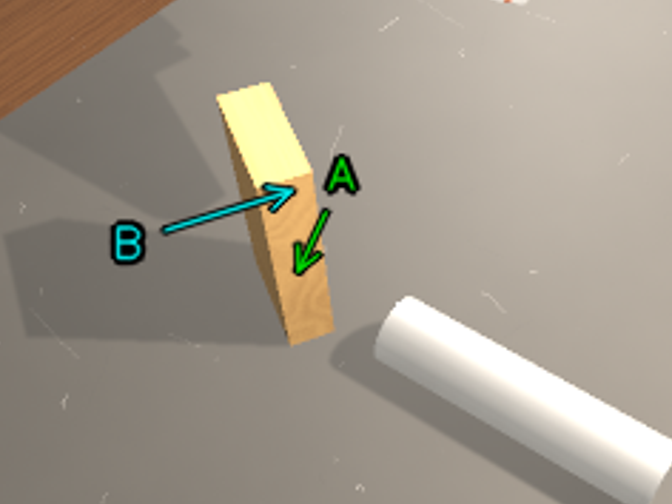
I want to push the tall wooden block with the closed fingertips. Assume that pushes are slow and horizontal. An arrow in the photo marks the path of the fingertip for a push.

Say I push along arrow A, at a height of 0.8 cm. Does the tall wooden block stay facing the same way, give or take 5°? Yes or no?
No
